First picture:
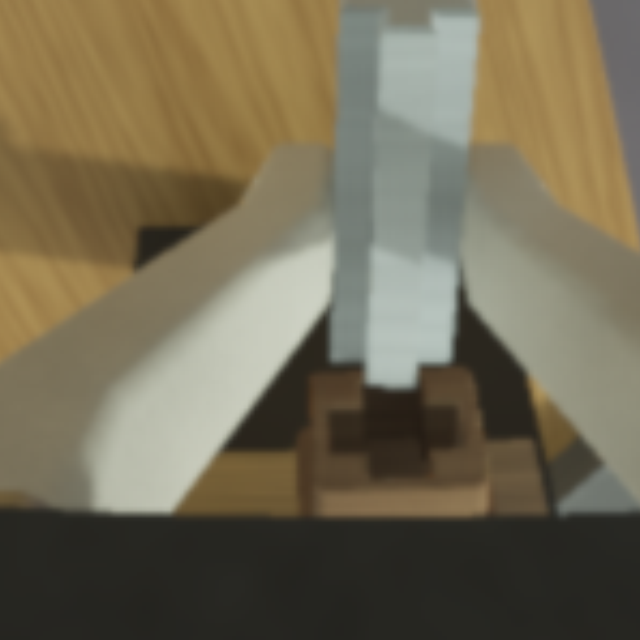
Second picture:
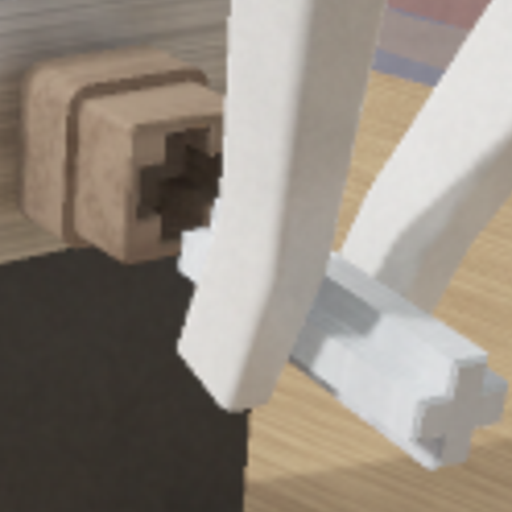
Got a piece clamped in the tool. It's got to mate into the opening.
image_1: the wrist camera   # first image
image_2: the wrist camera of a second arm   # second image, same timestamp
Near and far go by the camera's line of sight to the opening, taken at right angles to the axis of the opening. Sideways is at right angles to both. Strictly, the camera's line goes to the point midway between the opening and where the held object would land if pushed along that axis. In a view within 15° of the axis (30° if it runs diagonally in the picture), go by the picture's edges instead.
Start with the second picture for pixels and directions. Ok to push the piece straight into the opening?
No. Swing the piece's back end 4° up in the image, pivoting on its leading end. Roll it 3° counterclockwise, as seen from its back end. Move the piece 4.2 mm up in the image and 3.2 mm toward the camera. Then push it straight in.
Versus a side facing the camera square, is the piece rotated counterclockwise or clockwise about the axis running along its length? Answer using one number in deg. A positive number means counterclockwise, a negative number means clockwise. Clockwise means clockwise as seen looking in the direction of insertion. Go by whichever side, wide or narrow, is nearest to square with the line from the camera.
34
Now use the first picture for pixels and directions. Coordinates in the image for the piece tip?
(389, 350)
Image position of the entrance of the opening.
(395, 426)
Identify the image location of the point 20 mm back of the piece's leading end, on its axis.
(397, 207)
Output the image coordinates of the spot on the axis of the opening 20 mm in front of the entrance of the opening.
(397, 298)
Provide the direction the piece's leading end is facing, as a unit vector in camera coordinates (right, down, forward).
[-0.03, 0.87, 0.50]
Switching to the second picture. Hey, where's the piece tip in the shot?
(221, 242)
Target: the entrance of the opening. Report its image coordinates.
(186, 185)
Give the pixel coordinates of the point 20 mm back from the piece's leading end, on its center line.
(319, 312)
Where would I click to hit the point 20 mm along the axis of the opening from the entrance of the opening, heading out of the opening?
(285, 241)
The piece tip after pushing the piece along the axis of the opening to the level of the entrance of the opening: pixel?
(186, 222)
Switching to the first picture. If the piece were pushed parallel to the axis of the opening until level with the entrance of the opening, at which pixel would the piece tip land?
(389, 394)
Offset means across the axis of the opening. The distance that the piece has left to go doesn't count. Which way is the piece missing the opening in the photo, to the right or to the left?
It's missing it to the left.
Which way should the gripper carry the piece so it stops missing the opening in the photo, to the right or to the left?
It should carry it to the right.
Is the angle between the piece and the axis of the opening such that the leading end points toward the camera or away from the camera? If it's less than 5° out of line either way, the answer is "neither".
neither
